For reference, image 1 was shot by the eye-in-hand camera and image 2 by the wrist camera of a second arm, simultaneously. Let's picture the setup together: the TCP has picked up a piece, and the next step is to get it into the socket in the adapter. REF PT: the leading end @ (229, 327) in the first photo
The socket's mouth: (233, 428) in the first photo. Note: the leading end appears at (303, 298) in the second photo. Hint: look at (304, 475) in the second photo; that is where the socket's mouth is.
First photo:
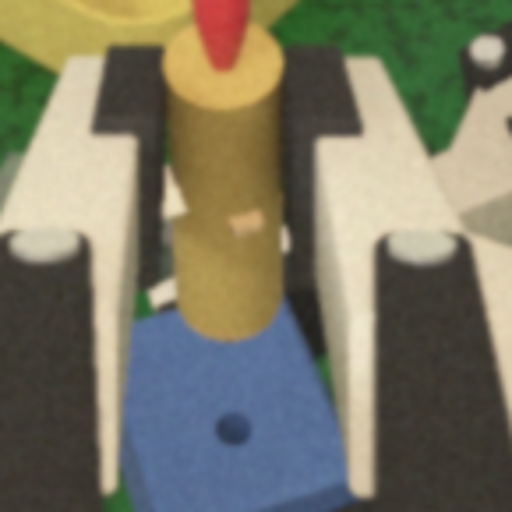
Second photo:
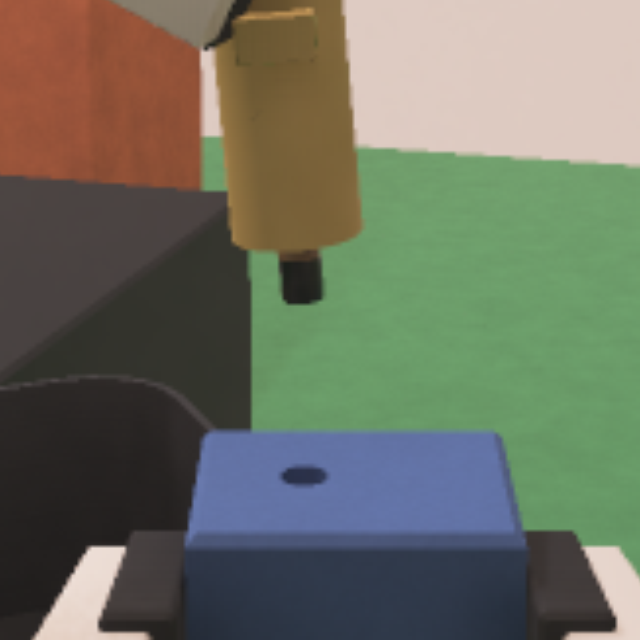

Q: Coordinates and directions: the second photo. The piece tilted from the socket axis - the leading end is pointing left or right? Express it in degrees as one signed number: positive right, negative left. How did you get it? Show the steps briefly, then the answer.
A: Leading end at (303, 298)
20 mm back along its center line: (282, 71)
If it were straight, that would be at (302, 71)
The difference has a component of 20.6 px left
At about 11.91 px/mm, that's 20.6 / 11.91 = 1.7 mm
Its rear end leans asin(1.7 / 20) = 5° that way, so its leading end points right
=> 5
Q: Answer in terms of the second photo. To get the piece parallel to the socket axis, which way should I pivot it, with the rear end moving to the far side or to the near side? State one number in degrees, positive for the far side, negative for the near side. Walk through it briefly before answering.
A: If it were straight, the piece would be seen about 71° from end-on
It's seen about 72° from end-on
Its rear end leans 72 - 71 = 1° to the far side, so its leading end points to the near side
=> -1
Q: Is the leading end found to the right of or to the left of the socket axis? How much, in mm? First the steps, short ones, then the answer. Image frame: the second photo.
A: Leading end at (303, 298), socket at (304, 475)
Gap along the axis ≈ 16.2 mm
Pushed straight in, it lands at (303, 475)
Its miss has a component of 0.5 px left
Scale that way ≈ 11.47 px/mm
Offset = 0.5 / 11.47 = 0.0 mm
=> 0.0 mm
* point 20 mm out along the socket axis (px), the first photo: (228, 302)
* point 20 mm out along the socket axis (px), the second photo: (303, 256)
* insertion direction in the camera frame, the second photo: [0.00, 0.99, 0.17]
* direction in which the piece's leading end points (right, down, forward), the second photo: [0.09, 0.98, 0.15]
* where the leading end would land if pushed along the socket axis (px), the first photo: (233, 429)
